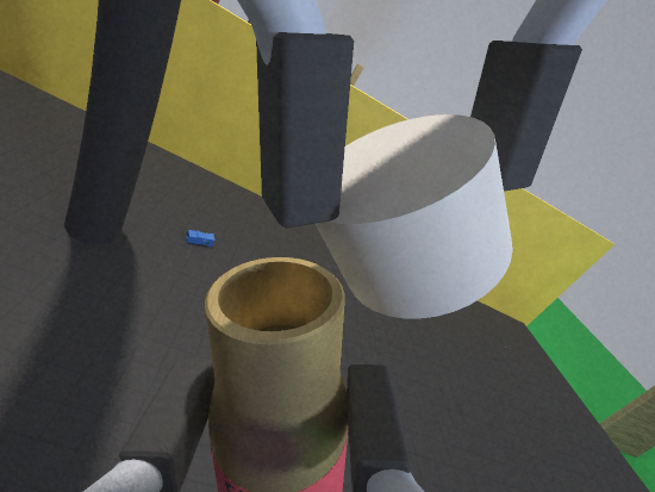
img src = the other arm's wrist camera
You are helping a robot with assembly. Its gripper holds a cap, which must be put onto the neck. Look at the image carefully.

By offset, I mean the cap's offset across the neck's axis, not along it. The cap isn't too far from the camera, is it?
Yes, it is.
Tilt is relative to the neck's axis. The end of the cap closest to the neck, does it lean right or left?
It leans right.
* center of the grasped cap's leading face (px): [421, 253]
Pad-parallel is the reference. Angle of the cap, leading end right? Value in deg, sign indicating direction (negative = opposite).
+26
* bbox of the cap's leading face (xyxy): [346, 203, 512, 319]
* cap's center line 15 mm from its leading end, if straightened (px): [435, 176]
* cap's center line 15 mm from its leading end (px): [399, 188]
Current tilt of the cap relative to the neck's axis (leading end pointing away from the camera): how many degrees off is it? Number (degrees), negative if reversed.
+12
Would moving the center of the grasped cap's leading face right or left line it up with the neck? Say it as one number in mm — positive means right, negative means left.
-26.5
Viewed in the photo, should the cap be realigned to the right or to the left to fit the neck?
Left
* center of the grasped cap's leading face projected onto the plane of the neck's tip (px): [416, 282]
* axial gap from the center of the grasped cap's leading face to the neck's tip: 6.7 mm
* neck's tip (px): [276, 291]
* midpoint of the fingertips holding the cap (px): [406, 191]
